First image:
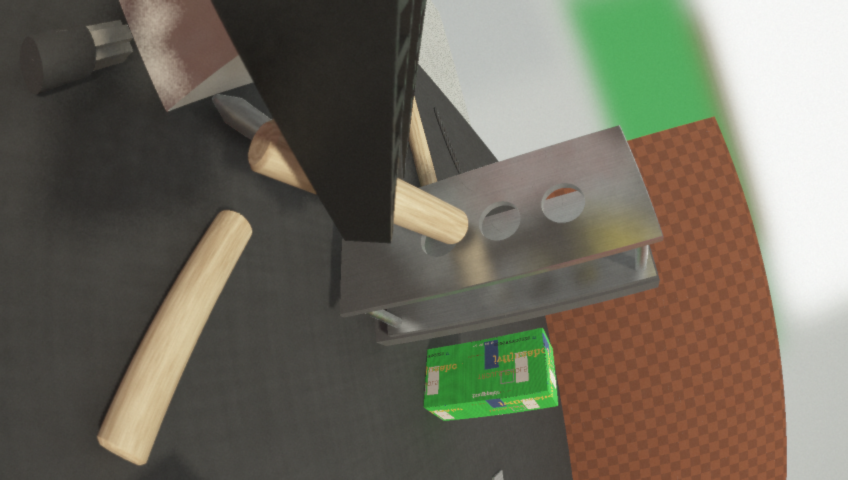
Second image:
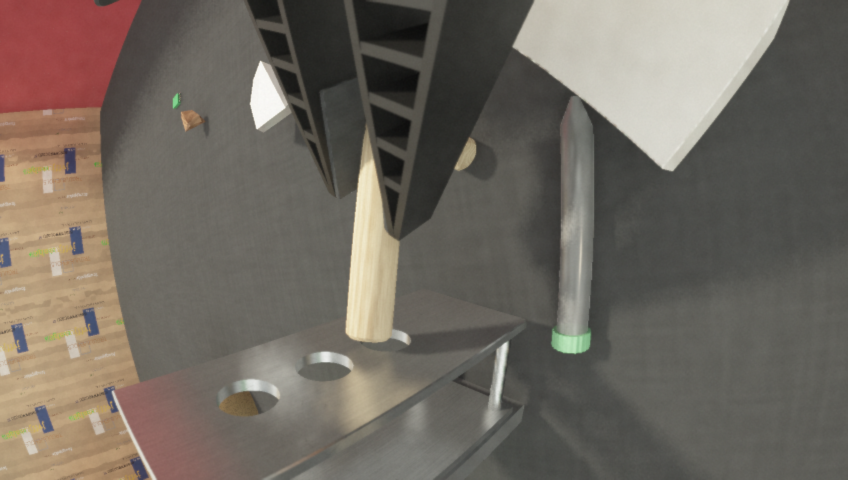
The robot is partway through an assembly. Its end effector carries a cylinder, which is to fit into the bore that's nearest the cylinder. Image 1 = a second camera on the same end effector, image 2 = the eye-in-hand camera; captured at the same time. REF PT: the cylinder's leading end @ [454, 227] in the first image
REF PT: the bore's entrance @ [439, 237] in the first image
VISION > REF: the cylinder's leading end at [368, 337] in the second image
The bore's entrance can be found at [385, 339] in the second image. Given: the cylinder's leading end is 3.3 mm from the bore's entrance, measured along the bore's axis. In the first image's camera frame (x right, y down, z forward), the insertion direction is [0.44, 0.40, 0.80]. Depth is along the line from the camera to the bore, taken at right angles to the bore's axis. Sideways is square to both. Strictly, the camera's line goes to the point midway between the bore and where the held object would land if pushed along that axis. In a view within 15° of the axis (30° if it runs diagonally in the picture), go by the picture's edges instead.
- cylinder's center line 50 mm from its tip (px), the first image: [350, 181]
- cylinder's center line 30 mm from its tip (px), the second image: [377, 233]
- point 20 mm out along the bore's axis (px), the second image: [386, 276]
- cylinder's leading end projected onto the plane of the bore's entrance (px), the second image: [368, 347]
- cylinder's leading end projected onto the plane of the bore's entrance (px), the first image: [457, 230]
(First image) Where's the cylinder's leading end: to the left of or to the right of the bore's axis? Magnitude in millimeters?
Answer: right, 6.5 mm
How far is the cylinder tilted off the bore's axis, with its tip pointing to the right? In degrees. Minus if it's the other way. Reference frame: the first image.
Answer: 14
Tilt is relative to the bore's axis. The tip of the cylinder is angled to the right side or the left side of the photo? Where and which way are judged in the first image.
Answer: It is angled to the right side.
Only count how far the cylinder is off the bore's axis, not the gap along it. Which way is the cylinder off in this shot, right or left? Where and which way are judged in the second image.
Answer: It's off to the left.
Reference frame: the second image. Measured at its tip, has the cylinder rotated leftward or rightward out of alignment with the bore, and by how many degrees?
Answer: Leftward, 4°
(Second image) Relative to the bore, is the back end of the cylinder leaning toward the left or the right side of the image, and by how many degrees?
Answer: Toward the right side, 4 degrees
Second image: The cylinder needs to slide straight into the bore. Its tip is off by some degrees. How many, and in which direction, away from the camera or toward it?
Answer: 14 degrees, toward the camera.
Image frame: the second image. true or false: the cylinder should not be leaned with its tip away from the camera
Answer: false
